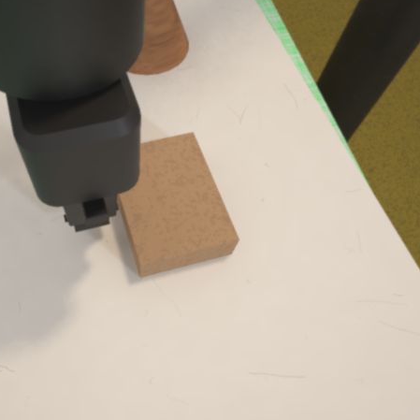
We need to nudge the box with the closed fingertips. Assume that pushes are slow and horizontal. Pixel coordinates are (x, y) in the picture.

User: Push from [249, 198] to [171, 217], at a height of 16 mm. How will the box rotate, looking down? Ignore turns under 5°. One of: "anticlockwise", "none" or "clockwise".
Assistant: clockwise
